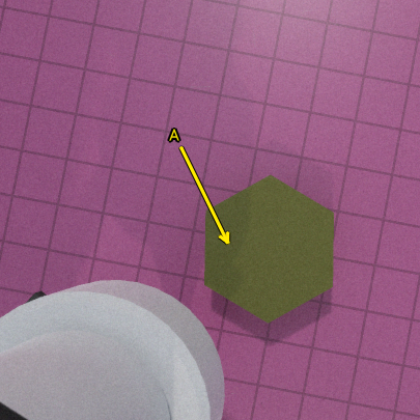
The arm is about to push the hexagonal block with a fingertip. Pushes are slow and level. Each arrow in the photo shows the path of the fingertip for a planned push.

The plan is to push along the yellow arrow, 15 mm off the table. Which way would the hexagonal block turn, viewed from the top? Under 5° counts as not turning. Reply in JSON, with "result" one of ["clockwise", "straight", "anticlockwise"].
{"result": "anticlockwise"}
